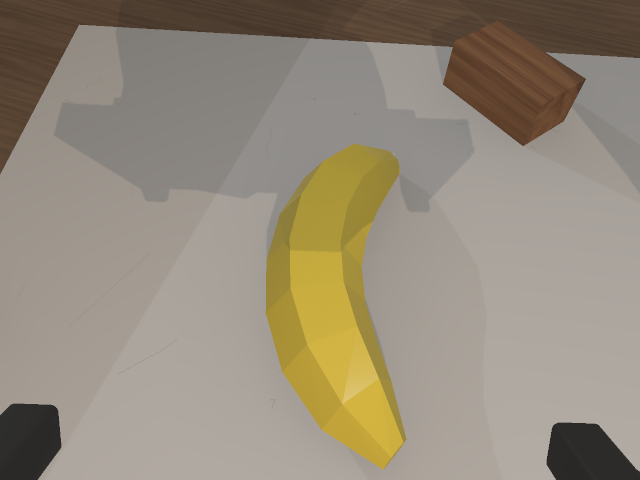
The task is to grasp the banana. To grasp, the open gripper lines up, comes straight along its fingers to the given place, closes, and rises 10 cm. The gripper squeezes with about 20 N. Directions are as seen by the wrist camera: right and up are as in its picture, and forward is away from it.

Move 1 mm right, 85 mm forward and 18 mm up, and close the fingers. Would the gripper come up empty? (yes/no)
no

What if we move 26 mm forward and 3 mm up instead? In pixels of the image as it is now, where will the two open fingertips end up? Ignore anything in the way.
(116, 371) and (499, 384)
